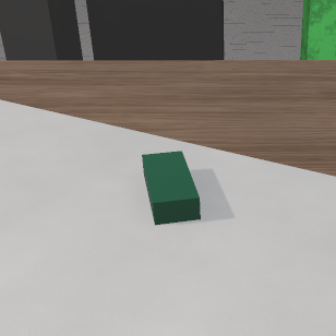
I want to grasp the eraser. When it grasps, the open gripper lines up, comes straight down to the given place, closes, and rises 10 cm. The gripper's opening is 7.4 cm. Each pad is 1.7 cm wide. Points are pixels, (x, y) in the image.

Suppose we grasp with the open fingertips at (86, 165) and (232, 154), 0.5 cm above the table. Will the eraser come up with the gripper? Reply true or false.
true
